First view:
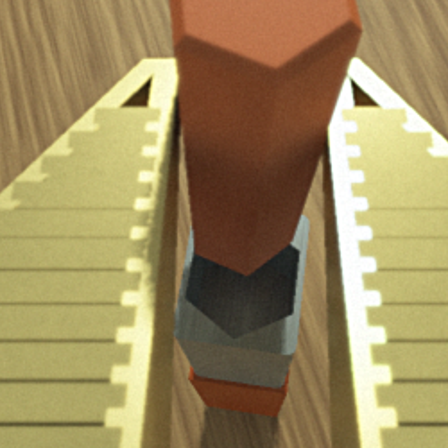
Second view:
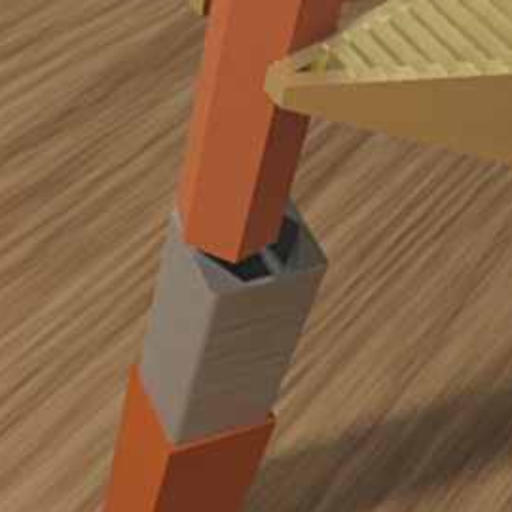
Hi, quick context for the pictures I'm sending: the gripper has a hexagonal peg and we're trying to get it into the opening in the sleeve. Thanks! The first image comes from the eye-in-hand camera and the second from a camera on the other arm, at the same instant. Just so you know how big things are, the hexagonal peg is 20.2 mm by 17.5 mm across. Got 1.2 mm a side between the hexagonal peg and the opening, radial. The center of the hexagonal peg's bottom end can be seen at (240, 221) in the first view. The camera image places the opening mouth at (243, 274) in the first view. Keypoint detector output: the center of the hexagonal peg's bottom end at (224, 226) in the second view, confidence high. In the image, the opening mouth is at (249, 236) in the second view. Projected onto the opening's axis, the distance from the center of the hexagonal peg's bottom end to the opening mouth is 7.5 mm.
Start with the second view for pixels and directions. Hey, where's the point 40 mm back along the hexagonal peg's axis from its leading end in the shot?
(262, 60)
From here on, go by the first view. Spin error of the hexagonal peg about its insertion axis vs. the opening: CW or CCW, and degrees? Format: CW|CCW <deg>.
CCW 15
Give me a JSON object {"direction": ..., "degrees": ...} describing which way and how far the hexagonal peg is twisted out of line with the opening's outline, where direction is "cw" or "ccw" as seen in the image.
{"direction": "ccw", "degrees": 15}
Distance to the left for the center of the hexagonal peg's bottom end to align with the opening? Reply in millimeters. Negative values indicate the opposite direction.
-1
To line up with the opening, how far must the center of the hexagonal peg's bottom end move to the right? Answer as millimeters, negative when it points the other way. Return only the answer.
1
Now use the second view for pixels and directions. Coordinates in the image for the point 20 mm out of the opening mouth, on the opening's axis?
(269, 167)
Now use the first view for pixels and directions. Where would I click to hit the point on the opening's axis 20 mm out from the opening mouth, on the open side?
(242, 245)
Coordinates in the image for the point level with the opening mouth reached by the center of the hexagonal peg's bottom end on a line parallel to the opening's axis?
(240, 233)
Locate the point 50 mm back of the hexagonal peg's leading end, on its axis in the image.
(251, 102)
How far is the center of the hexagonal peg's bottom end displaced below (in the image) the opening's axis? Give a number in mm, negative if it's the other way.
-8
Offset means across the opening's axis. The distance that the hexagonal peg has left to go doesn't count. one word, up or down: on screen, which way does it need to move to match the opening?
down
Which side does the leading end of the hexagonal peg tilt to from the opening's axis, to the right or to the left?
Left
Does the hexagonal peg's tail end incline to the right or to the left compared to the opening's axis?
Right
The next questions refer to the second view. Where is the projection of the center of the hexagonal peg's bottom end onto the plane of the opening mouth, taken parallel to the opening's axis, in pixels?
(217, 251)
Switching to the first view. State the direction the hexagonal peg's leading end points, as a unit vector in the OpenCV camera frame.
[-0.04, 0.49, 0.87]
